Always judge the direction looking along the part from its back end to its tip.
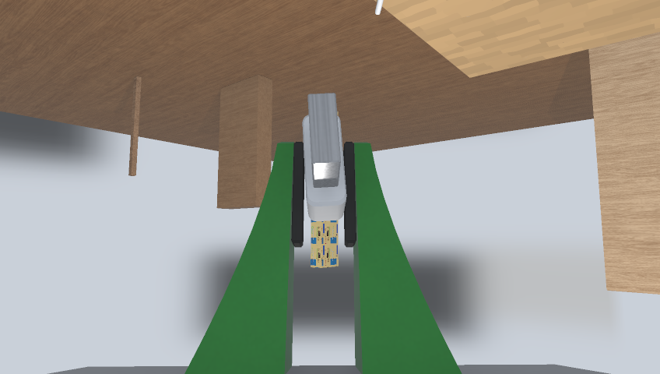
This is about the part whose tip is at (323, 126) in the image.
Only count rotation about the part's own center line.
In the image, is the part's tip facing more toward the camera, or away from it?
Toward

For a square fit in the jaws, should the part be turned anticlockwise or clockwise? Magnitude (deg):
Anticlockwise, 4 degrees
